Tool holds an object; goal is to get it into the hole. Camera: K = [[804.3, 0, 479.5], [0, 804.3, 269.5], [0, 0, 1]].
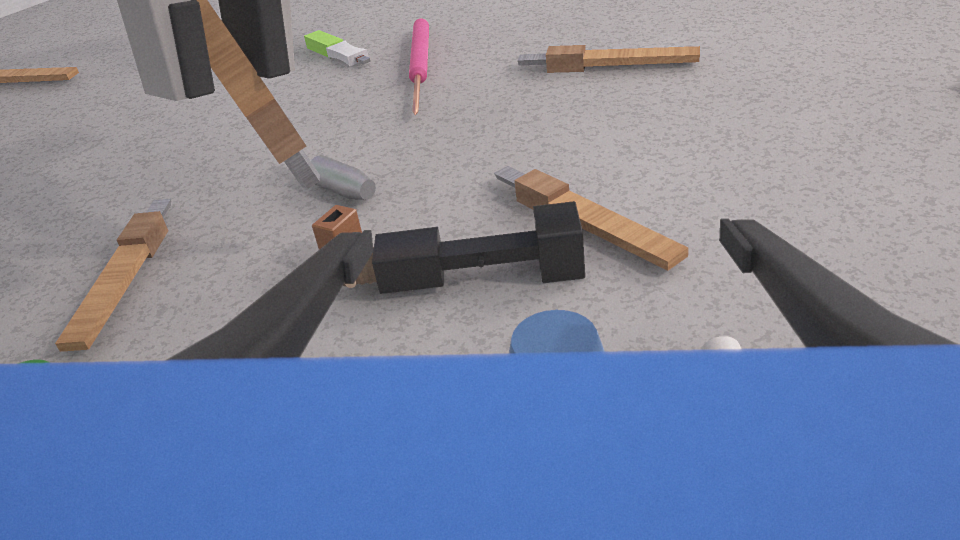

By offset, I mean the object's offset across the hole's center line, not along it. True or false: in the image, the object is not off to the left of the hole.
False
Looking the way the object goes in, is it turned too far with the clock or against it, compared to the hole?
With it
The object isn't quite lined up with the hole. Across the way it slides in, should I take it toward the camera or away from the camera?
toward
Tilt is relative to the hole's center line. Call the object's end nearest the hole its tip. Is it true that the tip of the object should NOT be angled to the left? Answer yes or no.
no
